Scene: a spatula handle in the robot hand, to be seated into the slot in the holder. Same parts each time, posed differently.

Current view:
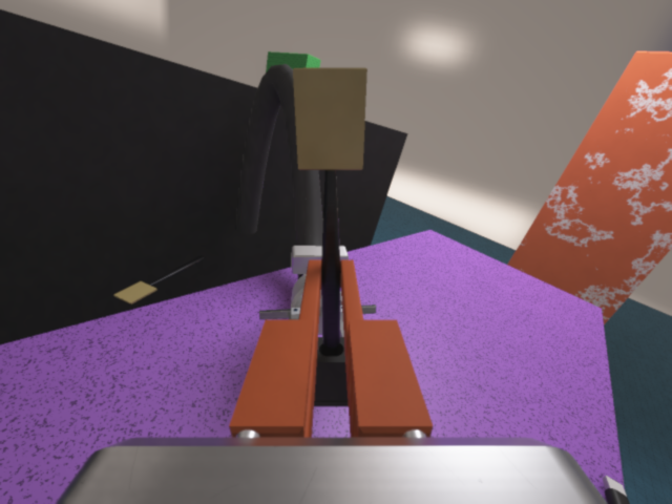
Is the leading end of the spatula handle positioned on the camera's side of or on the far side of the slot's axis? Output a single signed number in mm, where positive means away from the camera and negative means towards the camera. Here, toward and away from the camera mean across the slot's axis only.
-2.1
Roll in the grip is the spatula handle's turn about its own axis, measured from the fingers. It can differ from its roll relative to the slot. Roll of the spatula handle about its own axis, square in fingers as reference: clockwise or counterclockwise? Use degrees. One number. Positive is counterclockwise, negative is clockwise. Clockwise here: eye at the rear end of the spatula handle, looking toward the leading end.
0
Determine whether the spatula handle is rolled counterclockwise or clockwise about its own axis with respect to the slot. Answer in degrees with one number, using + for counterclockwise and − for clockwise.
0
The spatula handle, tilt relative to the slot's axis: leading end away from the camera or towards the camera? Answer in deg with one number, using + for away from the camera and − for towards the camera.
0
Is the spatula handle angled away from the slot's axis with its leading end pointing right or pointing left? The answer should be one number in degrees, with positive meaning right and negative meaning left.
0
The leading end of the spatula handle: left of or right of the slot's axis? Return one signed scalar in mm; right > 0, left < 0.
-0.1

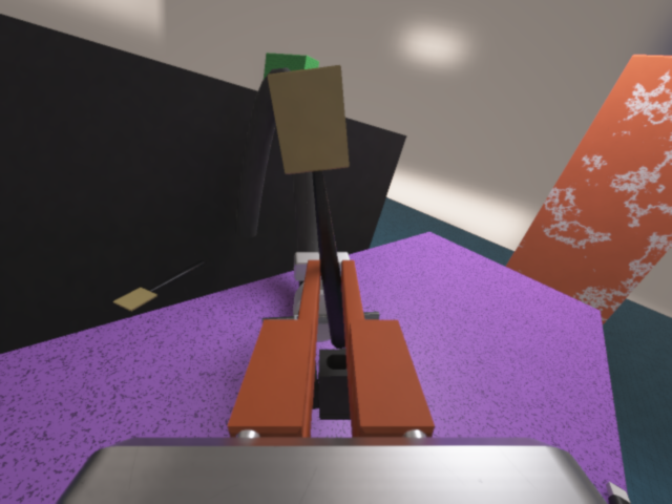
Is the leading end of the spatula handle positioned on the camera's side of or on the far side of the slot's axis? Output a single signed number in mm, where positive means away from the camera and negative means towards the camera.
3.1
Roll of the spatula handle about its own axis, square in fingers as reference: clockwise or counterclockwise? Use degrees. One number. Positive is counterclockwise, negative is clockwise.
0
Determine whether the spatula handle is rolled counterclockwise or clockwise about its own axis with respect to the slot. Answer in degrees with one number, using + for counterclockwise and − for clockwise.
0
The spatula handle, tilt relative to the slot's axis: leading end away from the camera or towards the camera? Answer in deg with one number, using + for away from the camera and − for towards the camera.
1
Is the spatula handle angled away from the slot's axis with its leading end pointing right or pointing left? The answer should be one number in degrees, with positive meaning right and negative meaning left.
6
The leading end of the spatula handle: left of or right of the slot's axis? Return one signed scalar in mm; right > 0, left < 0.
0.8

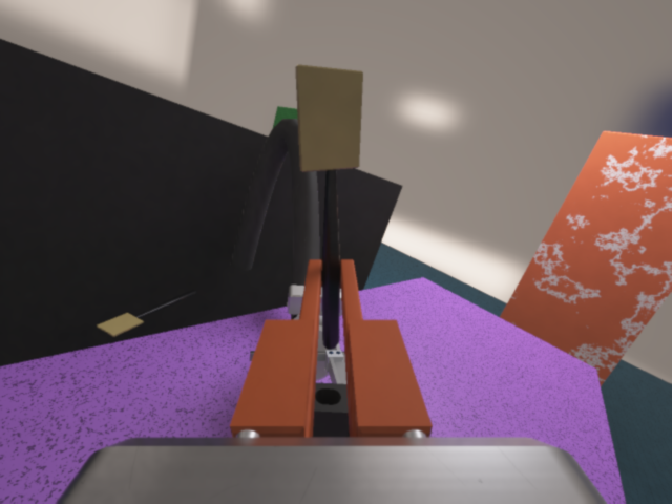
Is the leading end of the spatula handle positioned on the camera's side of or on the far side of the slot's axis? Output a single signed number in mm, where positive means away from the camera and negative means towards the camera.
12.4
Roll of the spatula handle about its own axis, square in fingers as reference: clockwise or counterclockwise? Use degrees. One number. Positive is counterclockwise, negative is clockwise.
28
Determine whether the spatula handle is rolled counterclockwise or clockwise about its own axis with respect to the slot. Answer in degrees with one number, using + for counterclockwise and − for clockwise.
28
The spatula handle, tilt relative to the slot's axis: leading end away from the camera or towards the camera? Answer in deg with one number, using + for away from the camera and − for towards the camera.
9
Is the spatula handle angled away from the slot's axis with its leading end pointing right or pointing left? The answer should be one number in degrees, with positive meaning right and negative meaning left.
3

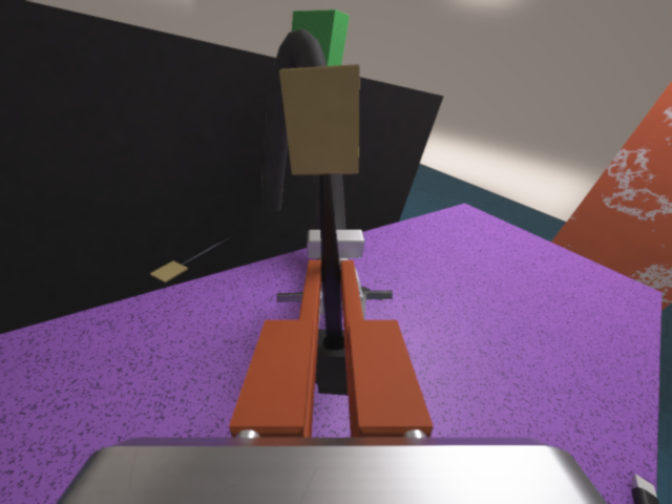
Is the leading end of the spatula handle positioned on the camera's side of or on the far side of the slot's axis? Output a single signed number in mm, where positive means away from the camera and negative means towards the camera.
0.3
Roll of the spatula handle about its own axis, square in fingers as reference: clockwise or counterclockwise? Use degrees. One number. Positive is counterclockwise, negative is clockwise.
-6
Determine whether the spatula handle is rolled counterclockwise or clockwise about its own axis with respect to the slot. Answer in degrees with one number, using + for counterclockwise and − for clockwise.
0
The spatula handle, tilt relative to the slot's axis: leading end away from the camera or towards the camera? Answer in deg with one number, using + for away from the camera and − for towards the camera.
0
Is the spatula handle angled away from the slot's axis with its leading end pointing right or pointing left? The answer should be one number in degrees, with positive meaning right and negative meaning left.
-1
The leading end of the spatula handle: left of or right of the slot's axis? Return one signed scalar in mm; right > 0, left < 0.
0.0
